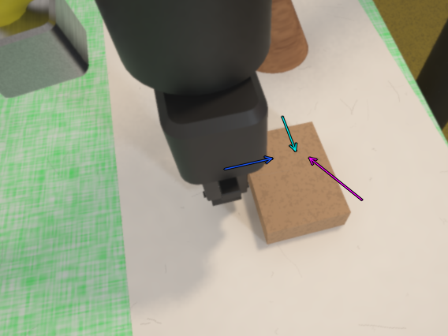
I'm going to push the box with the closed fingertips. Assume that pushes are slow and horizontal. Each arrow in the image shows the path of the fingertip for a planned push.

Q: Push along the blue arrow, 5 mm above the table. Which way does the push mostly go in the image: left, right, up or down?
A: right

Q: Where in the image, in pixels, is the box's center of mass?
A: (290, 180)

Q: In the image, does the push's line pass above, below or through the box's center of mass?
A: Above it

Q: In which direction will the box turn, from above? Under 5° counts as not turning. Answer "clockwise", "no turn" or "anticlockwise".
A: clockwise
